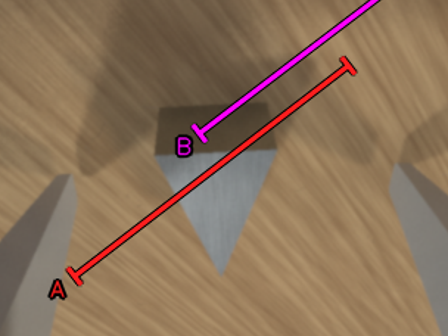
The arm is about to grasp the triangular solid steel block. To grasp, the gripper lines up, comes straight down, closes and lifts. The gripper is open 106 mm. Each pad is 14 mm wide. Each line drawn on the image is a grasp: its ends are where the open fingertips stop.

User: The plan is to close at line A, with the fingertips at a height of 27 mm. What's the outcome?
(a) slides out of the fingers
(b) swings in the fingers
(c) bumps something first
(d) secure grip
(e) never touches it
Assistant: e
